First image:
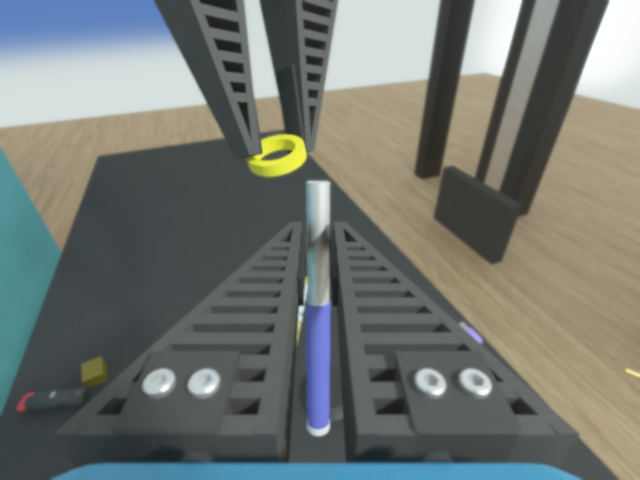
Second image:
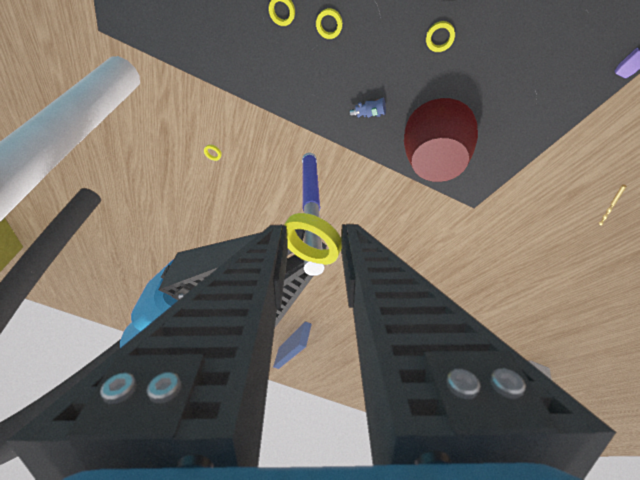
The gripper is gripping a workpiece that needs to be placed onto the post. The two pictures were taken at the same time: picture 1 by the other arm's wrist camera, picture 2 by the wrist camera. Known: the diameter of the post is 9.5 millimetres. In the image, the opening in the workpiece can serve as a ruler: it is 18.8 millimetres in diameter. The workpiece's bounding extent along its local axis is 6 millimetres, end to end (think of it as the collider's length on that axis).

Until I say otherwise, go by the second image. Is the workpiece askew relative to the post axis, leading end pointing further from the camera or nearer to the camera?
nearer
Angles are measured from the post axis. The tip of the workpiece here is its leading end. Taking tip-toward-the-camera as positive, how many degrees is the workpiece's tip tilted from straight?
14 degrees
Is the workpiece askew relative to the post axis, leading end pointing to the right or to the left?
right
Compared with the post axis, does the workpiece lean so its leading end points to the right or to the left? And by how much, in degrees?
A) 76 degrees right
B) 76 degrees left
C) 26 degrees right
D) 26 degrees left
C
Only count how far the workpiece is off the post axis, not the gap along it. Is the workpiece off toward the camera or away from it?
toward
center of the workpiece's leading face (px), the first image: (277, 160)
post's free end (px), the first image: (318, 182)
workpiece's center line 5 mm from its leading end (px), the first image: (275, 150)
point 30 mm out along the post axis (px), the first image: (318, 103)
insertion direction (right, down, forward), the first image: [0.00, 0.96, 0.27]
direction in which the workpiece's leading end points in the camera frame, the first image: [0.16, 0.71, 0.68]
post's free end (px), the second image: (314, 268)
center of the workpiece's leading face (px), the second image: (314, 234)
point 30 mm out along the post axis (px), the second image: (316, 317)
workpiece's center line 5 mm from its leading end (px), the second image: (309, 243)
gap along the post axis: 0.77 cm
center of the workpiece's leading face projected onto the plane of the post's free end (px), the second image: (313, 224)
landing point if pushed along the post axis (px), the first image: (278, 177)
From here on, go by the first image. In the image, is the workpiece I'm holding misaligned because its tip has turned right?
Yes
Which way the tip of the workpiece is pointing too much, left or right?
It points too much to the right.
